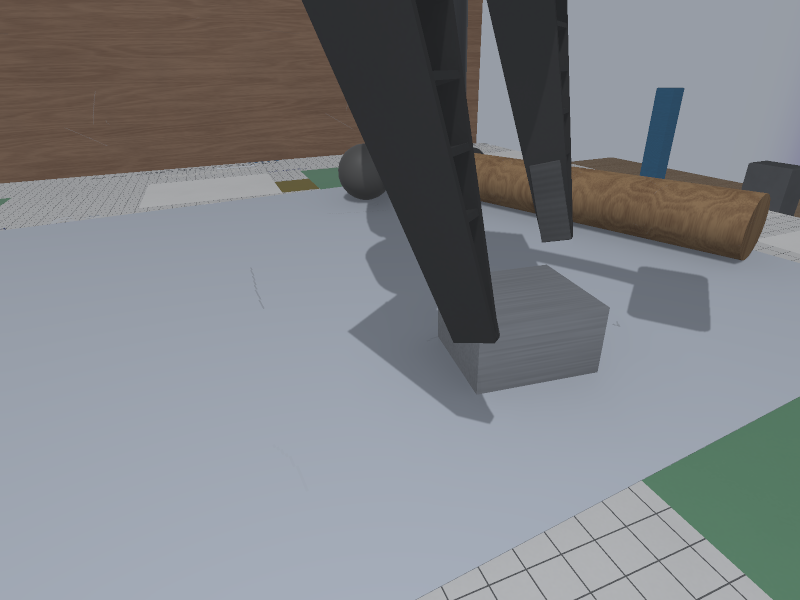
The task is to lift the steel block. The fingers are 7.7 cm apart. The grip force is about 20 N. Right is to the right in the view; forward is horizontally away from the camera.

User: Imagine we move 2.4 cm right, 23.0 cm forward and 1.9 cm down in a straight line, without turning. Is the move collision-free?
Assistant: No.
